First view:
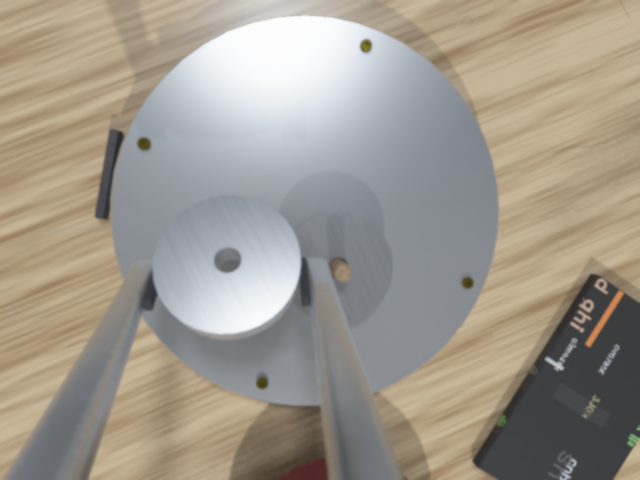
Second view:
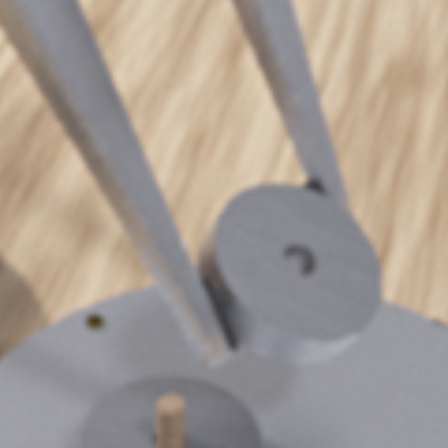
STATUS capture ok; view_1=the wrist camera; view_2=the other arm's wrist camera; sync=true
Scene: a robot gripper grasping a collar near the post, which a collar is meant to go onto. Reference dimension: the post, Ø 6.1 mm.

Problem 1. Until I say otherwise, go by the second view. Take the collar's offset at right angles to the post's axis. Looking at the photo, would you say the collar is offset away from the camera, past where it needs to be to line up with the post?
Yes

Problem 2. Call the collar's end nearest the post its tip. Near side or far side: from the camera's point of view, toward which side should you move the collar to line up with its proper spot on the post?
Near side

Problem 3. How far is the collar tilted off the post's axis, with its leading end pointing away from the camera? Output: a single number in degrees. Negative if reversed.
+14

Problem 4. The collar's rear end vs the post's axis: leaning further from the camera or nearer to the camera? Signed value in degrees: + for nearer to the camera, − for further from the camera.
+14

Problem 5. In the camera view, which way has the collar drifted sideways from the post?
To the right

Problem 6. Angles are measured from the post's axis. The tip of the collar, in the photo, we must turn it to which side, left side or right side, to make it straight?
right
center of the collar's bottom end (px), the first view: (231, 271)
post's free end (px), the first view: (343, 272)
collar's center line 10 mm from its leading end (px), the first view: (228, 260)
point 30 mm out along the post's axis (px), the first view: (361, 289)
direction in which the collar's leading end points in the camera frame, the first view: [-0.07, 0.38, 0.92]
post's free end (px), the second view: (171, 402)
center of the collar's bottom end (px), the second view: (278, 284)
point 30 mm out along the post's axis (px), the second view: (174, 300)
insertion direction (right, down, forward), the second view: [0.03, 0.68, 0.74]
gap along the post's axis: 1.10 cm
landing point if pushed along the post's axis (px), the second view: (275, 320)
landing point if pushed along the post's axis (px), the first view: (234, 266)
